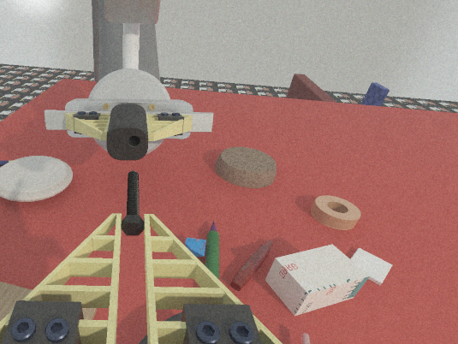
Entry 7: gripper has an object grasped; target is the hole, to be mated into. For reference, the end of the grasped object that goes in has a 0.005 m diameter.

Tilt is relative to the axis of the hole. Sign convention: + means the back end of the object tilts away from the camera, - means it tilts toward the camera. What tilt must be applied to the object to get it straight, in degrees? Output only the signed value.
-4
